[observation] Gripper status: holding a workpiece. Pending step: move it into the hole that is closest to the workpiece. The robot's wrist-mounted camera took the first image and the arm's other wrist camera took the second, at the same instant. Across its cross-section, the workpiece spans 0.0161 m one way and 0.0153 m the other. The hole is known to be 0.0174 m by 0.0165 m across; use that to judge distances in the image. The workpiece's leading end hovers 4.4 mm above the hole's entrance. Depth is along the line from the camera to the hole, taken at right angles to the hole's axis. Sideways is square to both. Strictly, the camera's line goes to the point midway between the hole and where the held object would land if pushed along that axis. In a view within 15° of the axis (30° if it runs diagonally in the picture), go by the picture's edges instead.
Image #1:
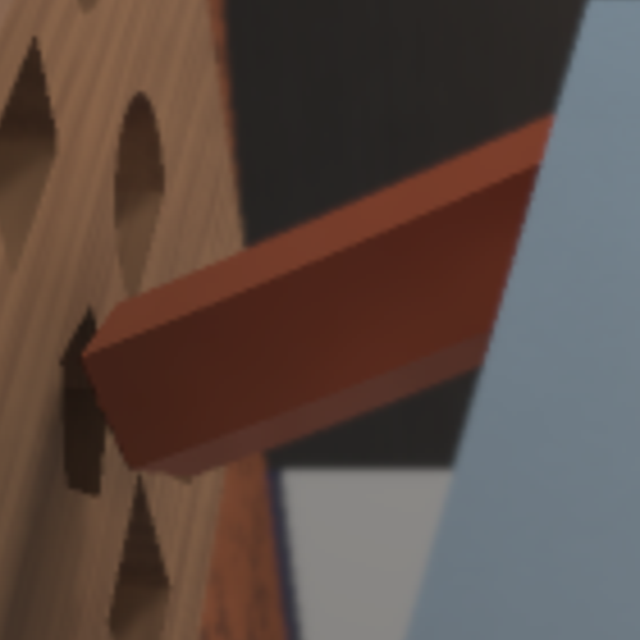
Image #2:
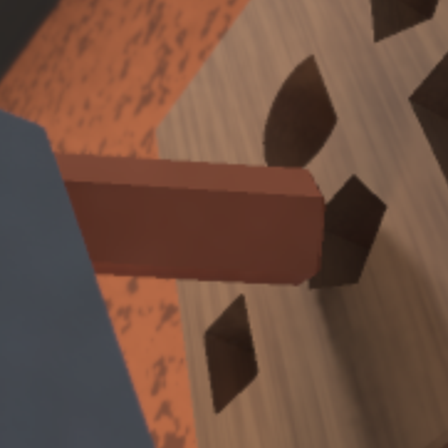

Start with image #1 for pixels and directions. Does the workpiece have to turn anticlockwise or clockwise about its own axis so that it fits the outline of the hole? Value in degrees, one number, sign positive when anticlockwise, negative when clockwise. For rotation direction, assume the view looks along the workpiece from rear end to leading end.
0

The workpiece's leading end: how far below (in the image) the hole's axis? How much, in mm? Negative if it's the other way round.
-1

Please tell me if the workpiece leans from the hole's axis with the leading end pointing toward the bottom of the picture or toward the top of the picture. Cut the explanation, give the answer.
down

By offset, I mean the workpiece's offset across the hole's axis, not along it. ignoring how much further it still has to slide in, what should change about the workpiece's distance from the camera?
make it farther

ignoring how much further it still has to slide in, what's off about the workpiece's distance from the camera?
it's too close

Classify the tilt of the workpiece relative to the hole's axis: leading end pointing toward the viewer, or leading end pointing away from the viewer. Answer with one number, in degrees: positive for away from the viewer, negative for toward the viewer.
17

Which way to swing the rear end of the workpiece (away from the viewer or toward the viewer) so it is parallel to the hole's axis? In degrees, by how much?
17° away
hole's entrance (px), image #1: (86, 407)
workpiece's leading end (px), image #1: (134, 399)
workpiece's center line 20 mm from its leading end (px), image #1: (338, 318)
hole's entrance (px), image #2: (342, 235)
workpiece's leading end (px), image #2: (312, 230)
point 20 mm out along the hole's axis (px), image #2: (223, 184)
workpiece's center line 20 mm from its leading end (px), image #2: (165, 221)
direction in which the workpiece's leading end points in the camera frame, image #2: [1.00, 0.06, 0.02]
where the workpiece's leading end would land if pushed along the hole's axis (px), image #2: (336, 240)
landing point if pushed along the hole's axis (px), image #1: (83, 397)
